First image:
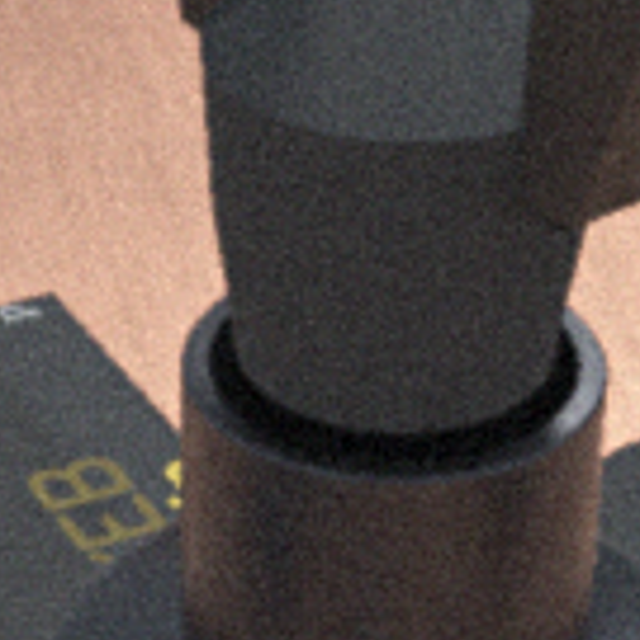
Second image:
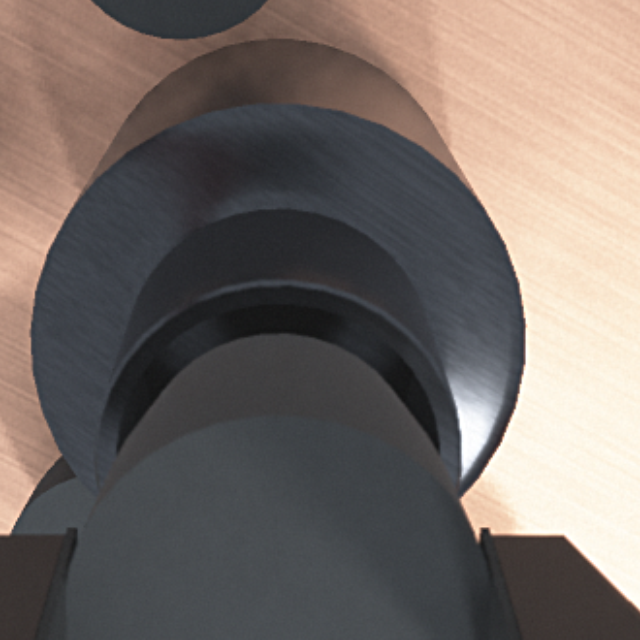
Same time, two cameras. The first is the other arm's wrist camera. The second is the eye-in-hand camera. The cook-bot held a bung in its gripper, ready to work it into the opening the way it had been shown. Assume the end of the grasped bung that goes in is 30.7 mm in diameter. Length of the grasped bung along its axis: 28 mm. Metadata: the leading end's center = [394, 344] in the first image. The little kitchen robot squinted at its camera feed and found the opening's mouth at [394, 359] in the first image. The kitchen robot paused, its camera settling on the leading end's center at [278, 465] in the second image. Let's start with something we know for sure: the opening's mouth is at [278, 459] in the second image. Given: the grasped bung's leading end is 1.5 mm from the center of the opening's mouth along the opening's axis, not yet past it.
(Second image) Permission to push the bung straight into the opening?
Yes. It's lined up and straight, so slide it straight in.
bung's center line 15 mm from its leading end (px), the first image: [400, 187]
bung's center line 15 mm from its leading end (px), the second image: [278, 537]
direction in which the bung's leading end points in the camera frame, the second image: [0.00, -0.22, 0.97]
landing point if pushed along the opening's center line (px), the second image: [278, 459]
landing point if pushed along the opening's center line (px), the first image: [394, 359]
